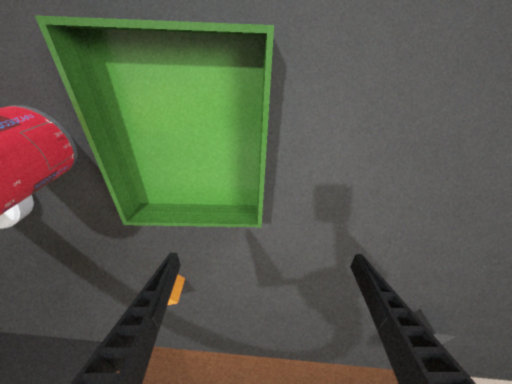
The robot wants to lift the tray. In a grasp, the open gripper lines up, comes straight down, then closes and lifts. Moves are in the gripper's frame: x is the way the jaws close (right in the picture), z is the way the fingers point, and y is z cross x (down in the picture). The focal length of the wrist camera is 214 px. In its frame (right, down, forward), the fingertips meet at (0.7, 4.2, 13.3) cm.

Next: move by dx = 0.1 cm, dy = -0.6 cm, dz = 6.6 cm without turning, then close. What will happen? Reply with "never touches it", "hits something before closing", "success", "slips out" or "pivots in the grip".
never touches it

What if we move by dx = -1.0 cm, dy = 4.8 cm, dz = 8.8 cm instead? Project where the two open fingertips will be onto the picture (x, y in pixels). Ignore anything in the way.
(201, 221) and (300, 222)

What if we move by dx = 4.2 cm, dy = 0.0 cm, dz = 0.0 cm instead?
(247, 259) and (418, 260)

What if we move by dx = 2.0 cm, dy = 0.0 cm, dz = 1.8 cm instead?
(215, 237) and (370, 239)

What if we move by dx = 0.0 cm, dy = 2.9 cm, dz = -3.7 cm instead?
(169, 348) and (363, 348)

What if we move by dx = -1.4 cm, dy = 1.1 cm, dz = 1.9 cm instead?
(169, 246) and (318, 248)

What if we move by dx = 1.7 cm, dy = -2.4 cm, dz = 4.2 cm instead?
(213, 188) and (362, 191)

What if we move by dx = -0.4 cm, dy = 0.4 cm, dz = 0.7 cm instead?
(177, 253) and (340, 255)
